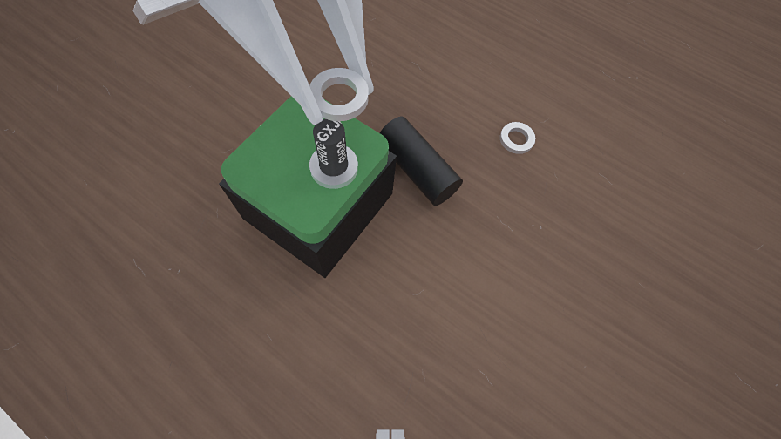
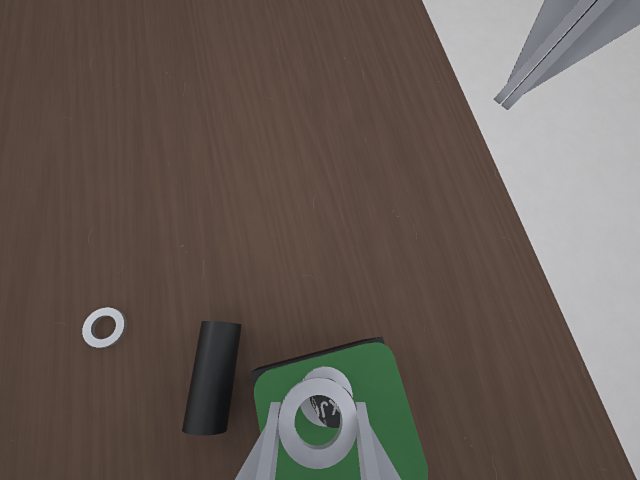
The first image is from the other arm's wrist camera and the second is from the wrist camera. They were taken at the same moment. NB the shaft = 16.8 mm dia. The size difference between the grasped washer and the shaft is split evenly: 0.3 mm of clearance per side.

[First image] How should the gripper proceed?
Move the grasped washer 7.3 mm to the left and 6.1 mm toward the viewer. Then guide it straight on.
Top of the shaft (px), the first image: (328, 129)
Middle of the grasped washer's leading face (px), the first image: (339, 97)
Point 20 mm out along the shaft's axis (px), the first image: (324, 104)
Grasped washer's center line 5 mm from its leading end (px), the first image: (338, 90)
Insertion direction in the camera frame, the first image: [-0.05, 0.41, 0.91]
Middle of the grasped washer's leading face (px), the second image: (317, 418)
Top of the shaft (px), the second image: (335, 407)
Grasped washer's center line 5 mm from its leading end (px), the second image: (318, 421)
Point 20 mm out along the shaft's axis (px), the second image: (343, 416)
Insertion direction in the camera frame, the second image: [-0.10, 0.33, 0.94]
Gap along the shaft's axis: 16.5 mm
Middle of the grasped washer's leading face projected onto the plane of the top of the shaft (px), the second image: (313, 410)
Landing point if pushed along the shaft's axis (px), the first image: (341, 118)
